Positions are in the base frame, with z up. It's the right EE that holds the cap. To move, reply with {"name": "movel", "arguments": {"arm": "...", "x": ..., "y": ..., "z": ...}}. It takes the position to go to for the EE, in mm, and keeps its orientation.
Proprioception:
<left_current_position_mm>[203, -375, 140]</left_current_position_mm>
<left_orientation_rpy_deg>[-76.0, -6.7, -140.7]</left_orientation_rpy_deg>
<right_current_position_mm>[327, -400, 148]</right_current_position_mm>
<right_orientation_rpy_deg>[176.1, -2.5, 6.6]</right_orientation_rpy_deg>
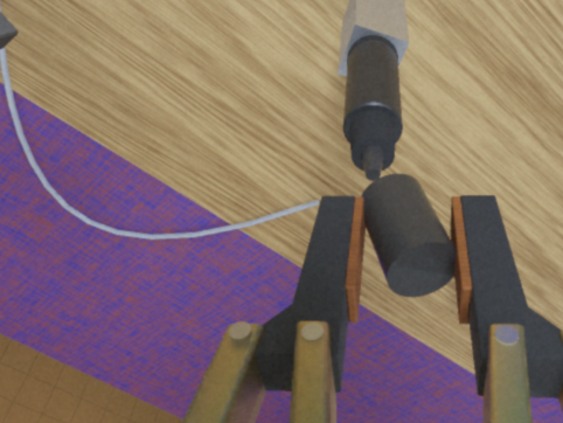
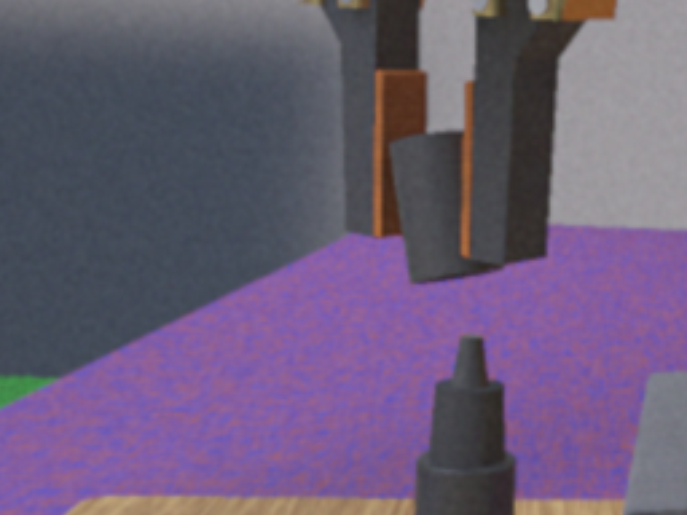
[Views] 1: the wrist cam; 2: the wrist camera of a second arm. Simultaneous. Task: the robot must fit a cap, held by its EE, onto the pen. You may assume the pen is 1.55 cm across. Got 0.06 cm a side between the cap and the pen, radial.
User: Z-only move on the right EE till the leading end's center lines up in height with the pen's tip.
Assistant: {"name": "movel", "arguments": {"arm": "right", "x": 327, "y": -400, "z": 137}}
